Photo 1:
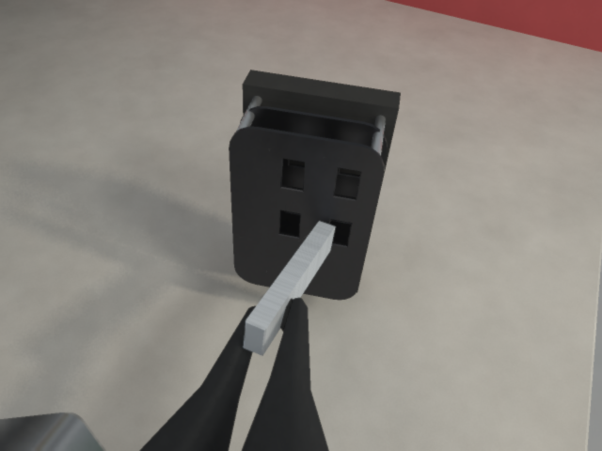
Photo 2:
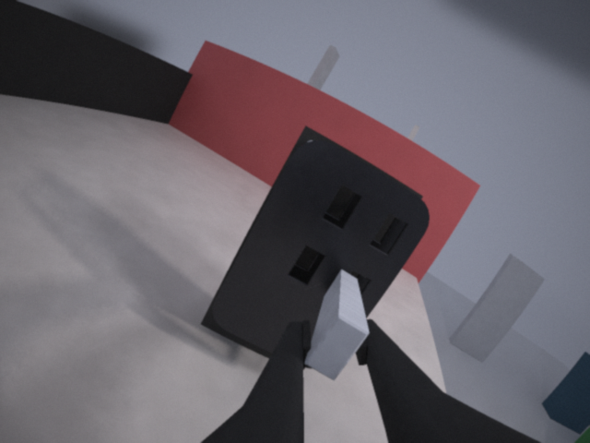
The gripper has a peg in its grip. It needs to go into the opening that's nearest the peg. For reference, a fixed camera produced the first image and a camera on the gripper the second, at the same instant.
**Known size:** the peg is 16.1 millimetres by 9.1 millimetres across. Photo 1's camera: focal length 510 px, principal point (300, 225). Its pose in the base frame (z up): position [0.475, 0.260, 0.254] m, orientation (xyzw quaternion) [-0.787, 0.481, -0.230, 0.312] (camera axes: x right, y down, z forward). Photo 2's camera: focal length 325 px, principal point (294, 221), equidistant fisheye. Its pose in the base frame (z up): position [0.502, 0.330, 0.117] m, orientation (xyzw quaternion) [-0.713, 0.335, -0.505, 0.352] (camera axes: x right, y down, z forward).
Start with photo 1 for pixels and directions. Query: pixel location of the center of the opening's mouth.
(338, 233)

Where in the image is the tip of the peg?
(325, 235)

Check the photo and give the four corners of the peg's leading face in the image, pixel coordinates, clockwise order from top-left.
(320, 221), (334, 226), (329, 249), (316, 244)

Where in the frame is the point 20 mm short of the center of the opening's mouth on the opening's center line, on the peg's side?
(333, 260)

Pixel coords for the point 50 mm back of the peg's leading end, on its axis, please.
(286, 291)

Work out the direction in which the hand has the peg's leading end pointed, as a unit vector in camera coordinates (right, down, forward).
[0.38, -0.49, 0.78]

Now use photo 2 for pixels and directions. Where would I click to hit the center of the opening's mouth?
(352, 290)

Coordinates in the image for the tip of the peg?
(340, 287)

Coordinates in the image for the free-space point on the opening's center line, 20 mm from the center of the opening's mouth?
(357, 309)

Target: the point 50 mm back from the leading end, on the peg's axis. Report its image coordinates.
(338, 314)

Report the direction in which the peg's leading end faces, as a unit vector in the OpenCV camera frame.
[0.15, 0.01, 0.99]

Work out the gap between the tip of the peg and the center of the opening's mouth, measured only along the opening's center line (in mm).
2.7 mm

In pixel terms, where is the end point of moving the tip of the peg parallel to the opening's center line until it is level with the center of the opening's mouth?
(340, 285)

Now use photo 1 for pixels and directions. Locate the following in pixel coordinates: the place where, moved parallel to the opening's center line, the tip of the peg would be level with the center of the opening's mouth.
(325, 231)

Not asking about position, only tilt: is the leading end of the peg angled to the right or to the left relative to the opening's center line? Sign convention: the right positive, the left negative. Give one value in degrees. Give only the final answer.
12.9

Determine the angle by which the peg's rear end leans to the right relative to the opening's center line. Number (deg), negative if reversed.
-12.9

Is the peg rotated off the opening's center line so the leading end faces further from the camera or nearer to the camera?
further

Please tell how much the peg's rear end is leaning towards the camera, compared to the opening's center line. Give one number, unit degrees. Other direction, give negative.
9.7

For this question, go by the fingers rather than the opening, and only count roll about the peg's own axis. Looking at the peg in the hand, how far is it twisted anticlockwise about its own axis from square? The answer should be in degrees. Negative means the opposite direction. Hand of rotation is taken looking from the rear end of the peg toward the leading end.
-32.5

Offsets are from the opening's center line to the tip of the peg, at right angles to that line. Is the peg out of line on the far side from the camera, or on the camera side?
On the far side from the camera, 0.9 mm.

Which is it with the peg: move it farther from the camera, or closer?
Move it closer to the camera, 0.9 mm.

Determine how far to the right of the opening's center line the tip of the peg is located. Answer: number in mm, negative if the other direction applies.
-6.9

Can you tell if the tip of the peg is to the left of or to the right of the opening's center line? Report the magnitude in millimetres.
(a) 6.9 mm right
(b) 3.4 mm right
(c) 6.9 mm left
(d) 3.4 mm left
c

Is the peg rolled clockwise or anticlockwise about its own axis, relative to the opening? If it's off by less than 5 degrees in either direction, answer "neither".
neither
